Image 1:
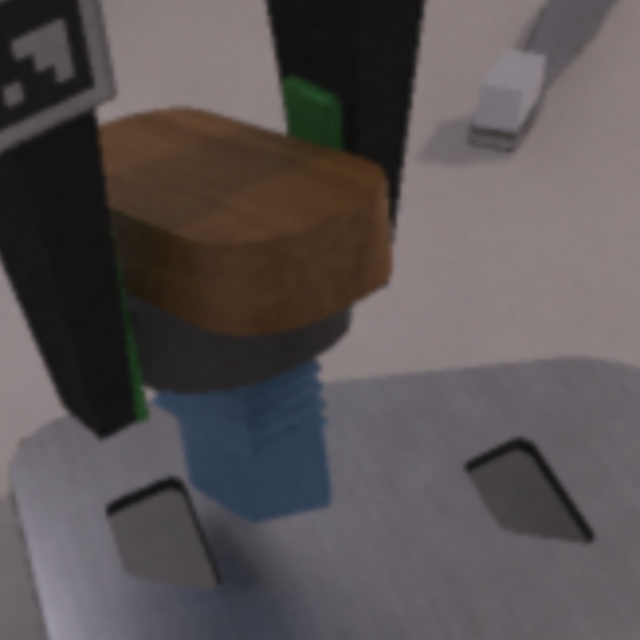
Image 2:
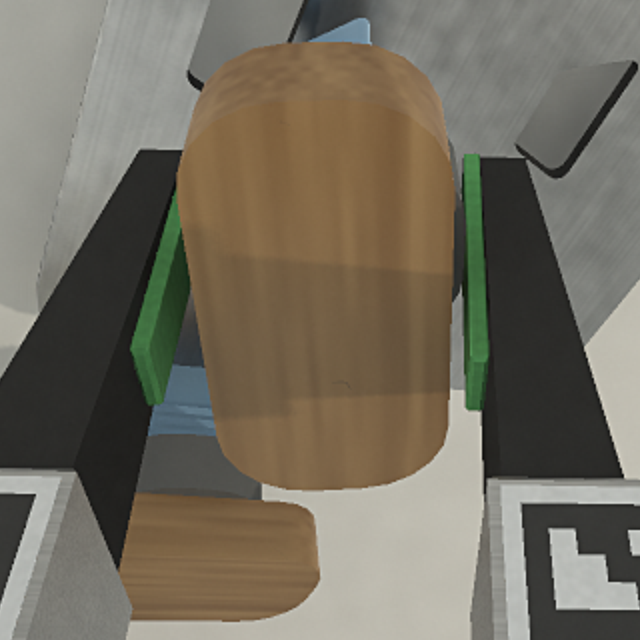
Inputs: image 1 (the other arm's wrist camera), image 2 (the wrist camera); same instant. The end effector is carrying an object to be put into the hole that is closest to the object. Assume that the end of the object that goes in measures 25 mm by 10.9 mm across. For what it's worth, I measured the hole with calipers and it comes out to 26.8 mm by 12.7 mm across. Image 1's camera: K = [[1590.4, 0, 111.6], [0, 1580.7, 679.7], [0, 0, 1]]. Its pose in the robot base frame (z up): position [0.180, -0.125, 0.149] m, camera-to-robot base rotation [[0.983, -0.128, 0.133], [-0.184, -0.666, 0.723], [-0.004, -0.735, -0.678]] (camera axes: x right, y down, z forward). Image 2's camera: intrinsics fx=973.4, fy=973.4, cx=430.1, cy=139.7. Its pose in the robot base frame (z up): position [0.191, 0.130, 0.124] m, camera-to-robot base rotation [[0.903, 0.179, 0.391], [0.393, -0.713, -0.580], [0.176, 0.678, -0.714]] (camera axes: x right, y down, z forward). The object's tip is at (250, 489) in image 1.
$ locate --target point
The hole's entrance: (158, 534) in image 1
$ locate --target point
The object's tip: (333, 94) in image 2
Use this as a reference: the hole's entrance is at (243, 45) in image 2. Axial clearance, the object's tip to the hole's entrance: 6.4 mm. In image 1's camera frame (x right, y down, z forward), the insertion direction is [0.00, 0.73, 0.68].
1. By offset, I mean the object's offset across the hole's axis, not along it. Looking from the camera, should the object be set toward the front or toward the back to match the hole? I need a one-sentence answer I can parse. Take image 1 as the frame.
It should be set toward the front.
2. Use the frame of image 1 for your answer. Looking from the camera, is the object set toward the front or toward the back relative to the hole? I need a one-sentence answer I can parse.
It is set toward the back.
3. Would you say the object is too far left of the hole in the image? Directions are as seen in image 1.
No
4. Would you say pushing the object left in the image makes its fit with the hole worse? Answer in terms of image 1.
No
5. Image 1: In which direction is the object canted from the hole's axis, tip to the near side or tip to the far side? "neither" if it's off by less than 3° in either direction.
Near side
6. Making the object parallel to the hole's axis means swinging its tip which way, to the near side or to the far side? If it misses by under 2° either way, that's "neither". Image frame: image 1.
Far side
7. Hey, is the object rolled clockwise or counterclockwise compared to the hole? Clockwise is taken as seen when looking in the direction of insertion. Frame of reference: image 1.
Counterclockwise
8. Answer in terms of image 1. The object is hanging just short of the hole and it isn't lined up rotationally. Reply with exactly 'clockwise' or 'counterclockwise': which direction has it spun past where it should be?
counterclockwise
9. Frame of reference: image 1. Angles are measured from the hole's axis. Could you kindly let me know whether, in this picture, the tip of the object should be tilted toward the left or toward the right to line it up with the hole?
The tip should be tilted toward the left.
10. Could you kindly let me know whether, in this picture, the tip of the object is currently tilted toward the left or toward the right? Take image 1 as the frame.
The tip is tilted toward the right.
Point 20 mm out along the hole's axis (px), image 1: (160, 414)
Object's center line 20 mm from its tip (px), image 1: (228, 360)
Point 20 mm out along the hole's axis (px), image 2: (249, 141)
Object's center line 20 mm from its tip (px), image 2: (330, 176)
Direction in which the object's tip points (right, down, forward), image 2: [-0.07, -0.55, 0.84]
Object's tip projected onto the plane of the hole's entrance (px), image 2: (328, 66)
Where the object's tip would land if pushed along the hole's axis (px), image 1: (247, 525)
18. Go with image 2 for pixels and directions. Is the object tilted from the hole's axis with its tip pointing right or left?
Right
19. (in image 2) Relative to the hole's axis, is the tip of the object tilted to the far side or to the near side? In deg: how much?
10.3° to the far side
